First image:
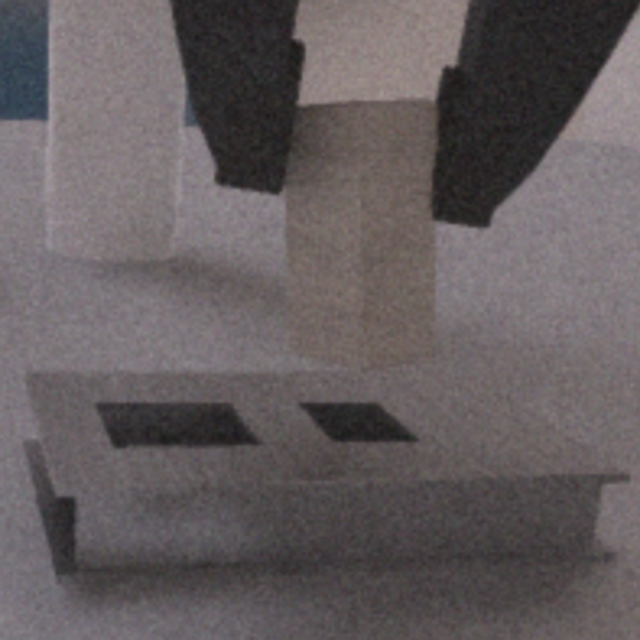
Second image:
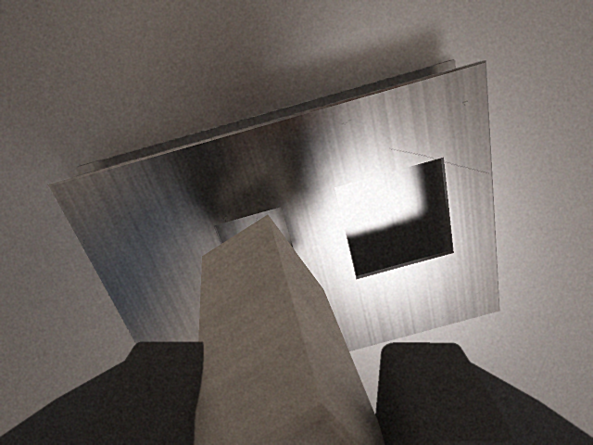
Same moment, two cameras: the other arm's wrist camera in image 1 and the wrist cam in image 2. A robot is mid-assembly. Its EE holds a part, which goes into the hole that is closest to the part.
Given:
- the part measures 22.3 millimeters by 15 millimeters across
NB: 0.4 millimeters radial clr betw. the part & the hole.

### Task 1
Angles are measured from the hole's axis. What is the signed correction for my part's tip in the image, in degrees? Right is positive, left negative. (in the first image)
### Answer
-6°

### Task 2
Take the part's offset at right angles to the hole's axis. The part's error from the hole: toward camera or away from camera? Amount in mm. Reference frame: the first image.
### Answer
Toward camera, 4.0 mm.

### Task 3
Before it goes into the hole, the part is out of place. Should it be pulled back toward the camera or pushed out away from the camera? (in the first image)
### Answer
Pushed out

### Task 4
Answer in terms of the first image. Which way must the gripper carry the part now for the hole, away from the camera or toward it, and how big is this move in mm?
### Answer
Away from the camera, 4.0 mm.

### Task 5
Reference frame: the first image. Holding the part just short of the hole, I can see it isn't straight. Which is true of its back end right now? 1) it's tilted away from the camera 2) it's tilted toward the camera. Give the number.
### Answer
1

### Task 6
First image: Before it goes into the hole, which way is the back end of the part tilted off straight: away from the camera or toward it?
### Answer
The back end is tilted 4° away from the camera.

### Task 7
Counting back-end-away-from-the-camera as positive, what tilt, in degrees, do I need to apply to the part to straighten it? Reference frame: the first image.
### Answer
-4 degrees
